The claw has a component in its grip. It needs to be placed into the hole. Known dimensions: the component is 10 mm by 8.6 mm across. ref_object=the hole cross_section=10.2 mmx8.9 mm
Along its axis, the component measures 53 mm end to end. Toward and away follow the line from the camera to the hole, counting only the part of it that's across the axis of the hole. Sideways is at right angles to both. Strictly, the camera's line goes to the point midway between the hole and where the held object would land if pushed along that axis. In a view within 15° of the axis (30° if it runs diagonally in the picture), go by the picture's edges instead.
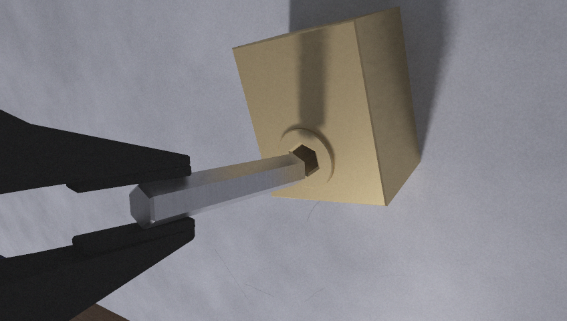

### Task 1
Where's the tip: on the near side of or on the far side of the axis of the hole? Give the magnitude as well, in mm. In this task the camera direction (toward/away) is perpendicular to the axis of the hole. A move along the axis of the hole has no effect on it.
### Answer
near side, 1.0 mm
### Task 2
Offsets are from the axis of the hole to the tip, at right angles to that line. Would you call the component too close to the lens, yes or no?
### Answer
Yes
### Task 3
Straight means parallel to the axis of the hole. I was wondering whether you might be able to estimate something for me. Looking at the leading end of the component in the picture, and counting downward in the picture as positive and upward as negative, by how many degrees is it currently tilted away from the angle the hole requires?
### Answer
+14.3°
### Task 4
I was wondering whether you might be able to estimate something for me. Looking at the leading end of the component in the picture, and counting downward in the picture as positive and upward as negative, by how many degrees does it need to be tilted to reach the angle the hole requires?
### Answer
-14.3°
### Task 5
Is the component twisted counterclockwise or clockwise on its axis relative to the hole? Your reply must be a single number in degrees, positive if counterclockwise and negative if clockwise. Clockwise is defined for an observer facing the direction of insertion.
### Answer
-2.1
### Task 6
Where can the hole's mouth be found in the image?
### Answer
(303, 159)
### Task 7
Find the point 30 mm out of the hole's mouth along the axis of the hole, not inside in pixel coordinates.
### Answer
(245, 203)
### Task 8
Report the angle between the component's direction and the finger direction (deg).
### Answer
11.0°
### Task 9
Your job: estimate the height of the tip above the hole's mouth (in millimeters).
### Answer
7.4 mm
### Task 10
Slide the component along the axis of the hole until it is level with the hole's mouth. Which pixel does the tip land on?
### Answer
(306, 159)
